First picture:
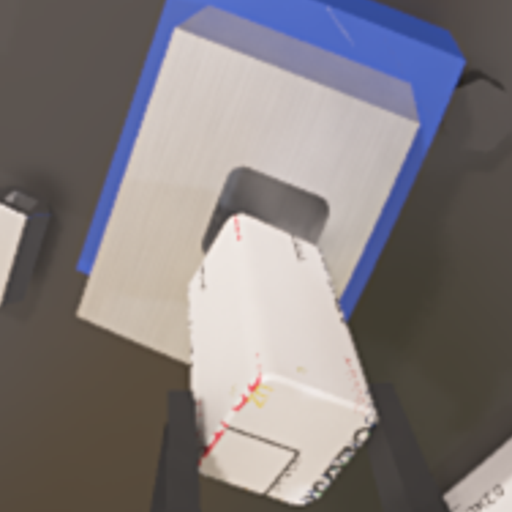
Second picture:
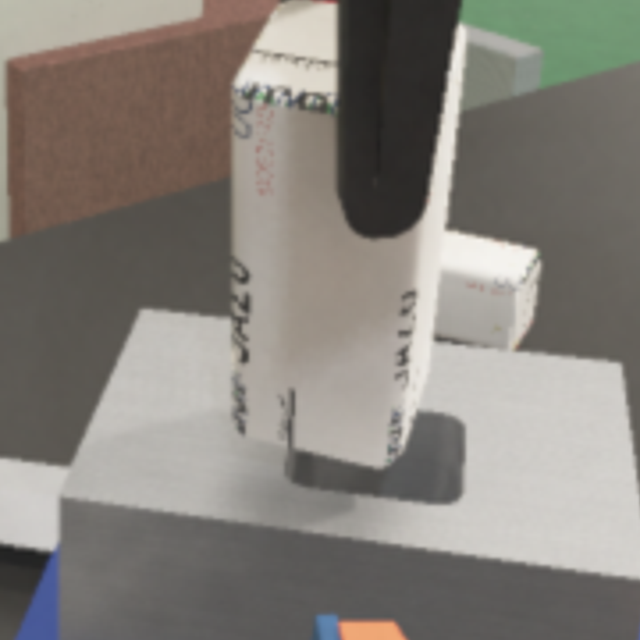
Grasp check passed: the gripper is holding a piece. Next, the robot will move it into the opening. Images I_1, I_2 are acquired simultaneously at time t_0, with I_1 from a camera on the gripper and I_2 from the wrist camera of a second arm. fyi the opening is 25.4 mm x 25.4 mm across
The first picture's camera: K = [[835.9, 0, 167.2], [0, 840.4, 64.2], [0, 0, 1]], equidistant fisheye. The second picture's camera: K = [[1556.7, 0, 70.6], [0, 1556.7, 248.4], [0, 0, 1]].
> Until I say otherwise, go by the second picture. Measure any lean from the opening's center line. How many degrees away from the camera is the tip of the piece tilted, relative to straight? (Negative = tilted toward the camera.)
14°
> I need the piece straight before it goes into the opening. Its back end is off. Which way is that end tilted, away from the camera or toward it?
Toward the camera.
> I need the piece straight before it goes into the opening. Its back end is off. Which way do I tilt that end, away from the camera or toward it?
Away from the camera.
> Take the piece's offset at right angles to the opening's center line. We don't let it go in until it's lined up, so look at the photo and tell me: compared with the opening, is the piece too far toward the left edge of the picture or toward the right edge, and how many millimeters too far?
Toward the left edge, 7.2 mm
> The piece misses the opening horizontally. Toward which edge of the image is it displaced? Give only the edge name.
left
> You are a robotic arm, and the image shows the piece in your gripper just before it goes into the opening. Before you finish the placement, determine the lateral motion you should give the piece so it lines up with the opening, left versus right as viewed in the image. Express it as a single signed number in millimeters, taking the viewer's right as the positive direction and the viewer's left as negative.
+7.2 mm
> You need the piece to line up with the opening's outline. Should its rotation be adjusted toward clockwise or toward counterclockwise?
It should be adjusted toward counterclockwise.
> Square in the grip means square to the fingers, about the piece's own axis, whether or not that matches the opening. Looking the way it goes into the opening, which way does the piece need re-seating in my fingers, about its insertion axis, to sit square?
Counterclockwise
